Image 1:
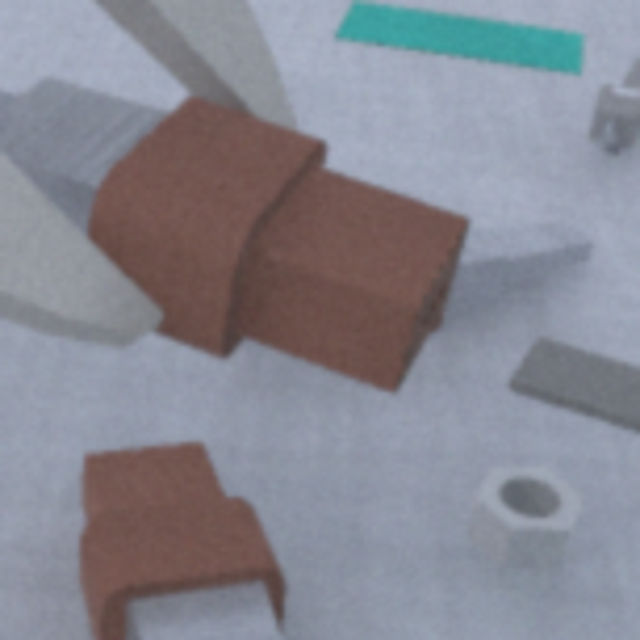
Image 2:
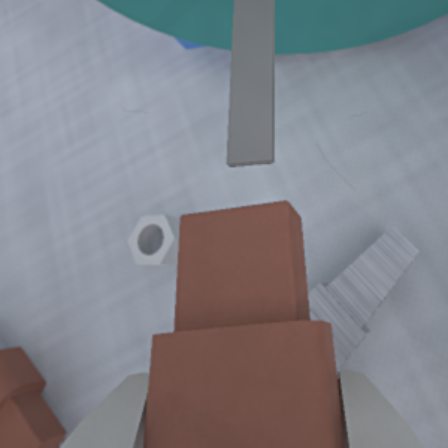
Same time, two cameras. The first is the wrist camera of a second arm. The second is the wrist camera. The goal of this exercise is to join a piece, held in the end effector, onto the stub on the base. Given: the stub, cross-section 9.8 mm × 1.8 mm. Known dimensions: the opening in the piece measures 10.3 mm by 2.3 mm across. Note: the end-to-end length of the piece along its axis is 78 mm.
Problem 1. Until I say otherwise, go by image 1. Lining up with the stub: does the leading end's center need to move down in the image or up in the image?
Down
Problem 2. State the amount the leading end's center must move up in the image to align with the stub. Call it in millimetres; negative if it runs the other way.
-3
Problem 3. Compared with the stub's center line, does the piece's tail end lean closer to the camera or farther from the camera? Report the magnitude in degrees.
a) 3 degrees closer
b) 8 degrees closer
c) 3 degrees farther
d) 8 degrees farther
b
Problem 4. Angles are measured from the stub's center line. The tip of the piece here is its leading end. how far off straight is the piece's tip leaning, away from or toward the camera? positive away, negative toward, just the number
+8°
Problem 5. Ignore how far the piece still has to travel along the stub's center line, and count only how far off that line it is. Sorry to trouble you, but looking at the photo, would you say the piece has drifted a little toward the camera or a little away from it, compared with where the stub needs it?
toward
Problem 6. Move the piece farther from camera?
Yes
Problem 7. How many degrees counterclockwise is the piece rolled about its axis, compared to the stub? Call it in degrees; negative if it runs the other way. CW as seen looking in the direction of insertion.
-3
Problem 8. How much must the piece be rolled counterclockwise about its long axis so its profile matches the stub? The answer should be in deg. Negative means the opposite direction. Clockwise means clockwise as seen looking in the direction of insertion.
3
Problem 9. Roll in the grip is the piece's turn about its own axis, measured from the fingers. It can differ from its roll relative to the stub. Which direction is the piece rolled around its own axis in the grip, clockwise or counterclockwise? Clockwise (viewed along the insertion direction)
Counterclockwise
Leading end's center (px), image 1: (435, 304)
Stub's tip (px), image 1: (522, 362)
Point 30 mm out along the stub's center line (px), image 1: (266, 280)
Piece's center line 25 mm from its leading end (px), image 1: (219, 226)
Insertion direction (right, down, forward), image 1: [0.89, 0.30, -0.34]
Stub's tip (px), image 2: (250, 165)
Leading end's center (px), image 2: (242, 215)
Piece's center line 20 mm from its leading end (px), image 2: (245, 342)
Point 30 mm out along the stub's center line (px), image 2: (245, 338)
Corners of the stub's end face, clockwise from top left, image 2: (228, 166), (270, 162), (272, 163), (230, 167)
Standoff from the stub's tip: 10 mm
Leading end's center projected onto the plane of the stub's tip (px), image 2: (244, 160)
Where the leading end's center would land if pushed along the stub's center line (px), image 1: (528, 333)
